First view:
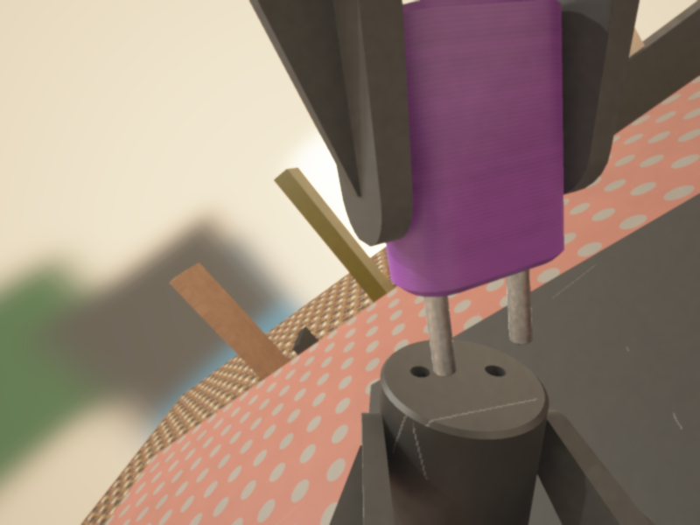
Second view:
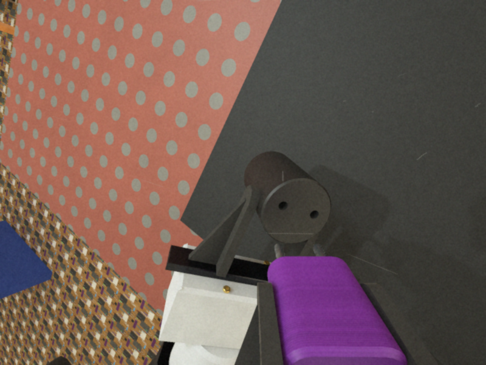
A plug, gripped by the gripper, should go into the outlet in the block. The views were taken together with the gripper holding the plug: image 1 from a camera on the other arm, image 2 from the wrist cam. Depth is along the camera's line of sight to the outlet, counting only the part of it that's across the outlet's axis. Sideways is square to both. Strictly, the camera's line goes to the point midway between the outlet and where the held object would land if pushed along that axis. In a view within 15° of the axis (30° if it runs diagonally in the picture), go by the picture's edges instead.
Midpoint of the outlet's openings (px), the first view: [457, 371]
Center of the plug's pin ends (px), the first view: [484, 355]
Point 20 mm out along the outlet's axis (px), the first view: [463, 297]
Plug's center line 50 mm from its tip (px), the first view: [461, 92]
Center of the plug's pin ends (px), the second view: [297, 246]
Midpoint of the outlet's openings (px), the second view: [299, 210]
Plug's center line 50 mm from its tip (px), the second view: [331, 338]
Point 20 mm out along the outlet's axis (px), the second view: [315, 230]
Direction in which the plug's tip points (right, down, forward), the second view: [0.01, -0.31, 0.95]
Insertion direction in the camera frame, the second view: [-0.15, -0.36, 0.92]
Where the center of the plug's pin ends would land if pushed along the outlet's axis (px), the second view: [289, 232]
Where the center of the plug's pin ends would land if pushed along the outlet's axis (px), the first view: [478, 408]
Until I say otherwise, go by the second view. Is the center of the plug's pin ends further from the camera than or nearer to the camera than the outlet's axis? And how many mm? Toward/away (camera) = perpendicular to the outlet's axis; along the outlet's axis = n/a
Further, 8.5 mm
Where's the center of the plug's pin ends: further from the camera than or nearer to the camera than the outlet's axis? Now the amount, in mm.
Further, 8.5 mm
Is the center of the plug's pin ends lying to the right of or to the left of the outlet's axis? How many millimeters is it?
Left, 11.1 mm
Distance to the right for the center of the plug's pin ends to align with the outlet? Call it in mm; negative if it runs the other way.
11.1
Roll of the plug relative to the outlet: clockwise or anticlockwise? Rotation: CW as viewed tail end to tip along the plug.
Anticlockwise
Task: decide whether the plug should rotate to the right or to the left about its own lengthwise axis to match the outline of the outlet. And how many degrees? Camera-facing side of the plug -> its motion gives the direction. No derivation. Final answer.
Right, 20°
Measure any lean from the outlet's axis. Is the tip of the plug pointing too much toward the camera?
No
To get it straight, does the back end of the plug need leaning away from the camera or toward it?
Away from the camera
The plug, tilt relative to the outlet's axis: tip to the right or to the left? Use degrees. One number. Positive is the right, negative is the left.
6
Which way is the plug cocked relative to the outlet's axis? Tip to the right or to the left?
Right
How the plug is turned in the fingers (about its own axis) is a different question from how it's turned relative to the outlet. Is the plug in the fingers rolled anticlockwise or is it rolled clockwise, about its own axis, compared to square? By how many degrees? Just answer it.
0°
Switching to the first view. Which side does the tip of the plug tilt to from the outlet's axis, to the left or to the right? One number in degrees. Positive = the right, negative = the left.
9
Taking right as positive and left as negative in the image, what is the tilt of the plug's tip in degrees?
9°
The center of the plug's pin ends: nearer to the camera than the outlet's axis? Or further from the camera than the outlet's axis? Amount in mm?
Nearer, 13.0 mm
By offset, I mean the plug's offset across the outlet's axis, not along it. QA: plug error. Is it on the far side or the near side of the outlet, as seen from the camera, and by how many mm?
Near side, 13.0 mm
